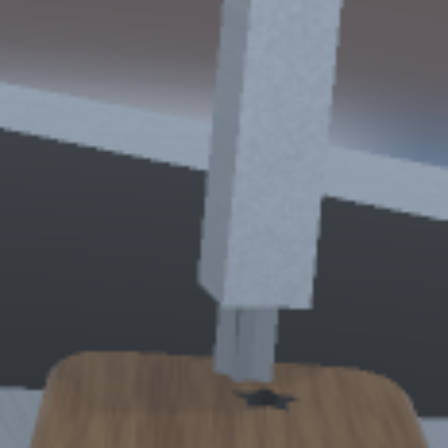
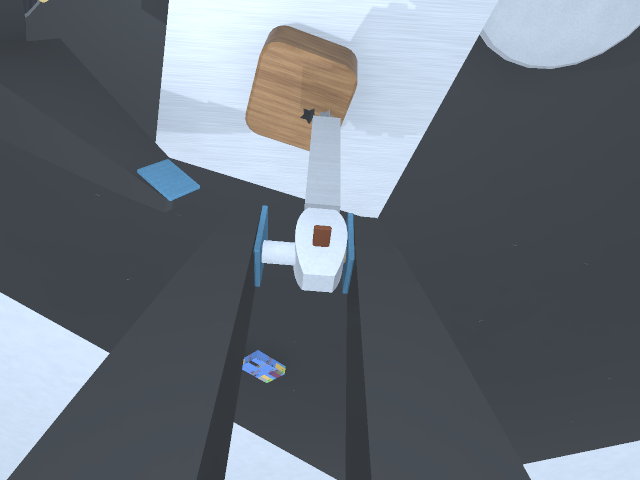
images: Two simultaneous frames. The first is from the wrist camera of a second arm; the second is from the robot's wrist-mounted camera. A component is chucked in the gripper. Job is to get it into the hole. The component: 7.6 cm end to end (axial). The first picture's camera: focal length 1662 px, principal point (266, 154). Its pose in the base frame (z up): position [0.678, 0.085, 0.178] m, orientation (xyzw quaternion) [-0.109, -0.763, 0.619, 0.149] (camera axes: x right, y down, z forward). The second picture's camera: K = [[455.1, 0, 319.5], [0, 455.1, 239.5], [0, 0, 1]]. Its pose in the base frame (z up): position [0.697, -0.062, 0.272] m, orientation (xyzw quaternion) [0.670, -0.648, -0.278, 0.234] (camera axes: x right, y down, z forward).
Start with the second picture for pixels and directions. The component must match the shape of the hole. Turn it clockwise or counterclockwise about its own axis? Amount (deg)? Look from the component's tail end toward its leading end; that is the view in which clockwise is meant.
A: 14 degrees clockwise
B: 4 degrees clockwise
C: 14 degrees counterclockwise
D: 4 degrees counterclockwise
A
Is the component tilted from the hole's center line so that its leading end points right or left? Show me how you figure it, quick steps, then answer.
Leading end at (326, 116)
50 mm back along its center line: (321, 209)
If it were straight, that would be at (315, 206)
The difference has a component of 7.0 px right
At about 3.78 px/mm, that's 7.0 / 3.78 = 1.9 mm
Its tail end leans asin(1.9 / 50) = 2° that way, so its leading end points left
=> Left
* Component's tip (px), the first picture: (245, 374)
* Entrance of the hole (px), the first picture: (266, 399)
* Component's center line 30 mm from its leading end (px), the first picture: (275, 58)
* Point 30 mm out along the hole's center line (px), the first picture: (297, 73)
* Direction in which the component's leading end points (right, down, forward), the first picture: [-0.09, 0.98, 0.15]
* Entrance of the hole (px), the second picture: (309, 115)
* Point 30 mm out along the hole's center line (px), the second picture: (300, 163)
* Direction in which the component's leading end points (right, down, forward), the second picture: [0.03, -0.69, 0.73]
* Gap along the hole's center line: 0.3 mm
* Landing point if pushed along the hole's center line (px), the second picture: (326, 116)
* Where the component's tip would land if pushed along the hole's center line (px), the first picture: (245, 377)
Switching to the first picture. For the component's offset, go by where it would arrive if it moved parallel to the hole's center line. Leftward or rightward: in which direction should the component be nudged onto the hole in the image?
Rightward
